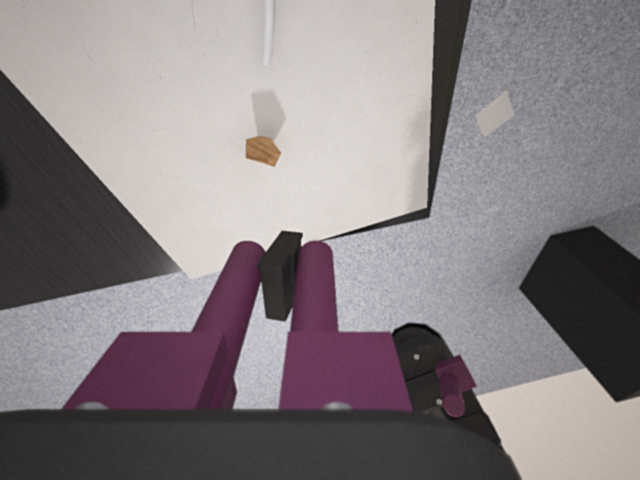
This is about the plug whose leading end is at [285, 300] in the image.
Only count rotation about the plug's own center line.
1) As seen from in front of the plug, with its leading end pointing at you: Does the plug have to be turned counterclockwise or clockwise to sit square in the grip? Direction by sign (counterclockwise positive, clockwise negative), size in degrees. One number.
-13.2

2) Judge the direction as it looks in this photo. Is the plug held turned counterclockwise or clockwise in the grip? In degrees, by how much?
Clockwise, 13.2 deg

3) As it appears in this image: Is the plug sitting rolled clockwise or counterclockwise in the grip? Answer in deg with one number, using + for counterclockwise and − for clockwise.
-13.2

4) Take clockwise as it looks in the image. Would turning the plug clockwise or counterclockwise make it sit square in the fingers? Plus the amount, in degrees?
Counterclockwise, 13.2 deg
